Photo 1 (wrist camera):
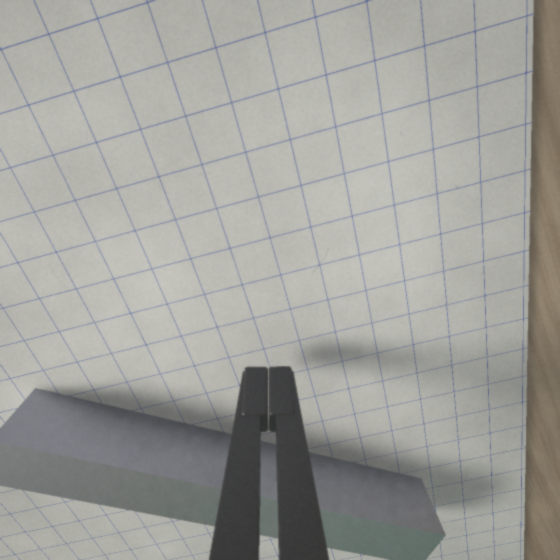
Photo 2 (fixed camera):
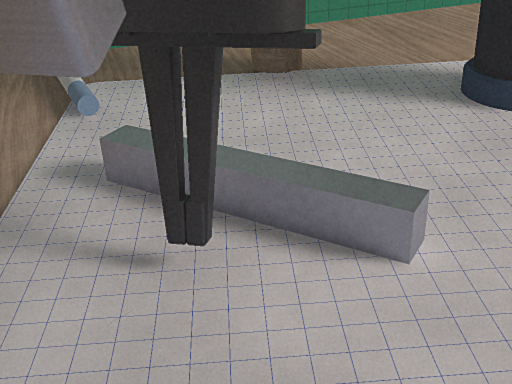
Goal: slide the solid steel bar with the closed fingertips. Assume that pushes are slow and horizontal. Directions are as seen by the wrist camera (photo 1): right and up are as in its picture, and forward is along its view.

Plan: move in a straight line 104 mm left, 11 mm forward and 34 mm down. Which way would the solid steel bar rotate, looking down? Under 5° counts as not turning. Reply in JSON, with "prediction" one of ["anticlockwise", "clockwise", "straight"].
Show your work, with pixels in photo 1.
The push goes from (268, 375) to (11, 452).
In photo 1, it goes mostly left.
The center of mass is at (236, 480).
The push's line passes above the center of mass.
Pushing left, above the center of mass, turns it counterclockwise.
Answer: {"prediction": "anticlockwise"}

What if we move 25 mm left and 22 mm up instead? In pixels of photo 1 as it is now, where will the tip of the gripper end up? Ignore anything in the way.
(200, 315)
